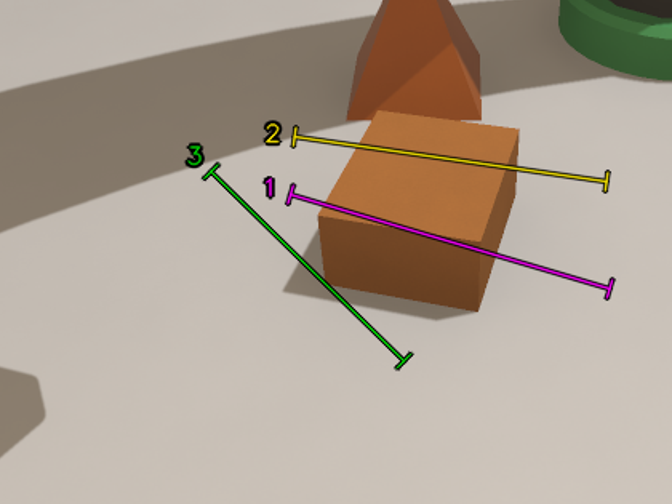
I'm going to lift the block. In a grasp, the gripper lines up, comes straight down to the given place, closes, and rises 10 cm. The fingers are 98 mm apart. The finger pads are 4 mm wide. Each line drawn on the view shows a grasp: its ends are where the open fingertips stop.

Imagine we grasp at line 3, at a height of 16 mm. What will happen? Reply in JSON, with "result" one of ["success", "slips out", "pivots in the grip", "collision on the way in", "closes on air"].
{"result": "closes on air"}
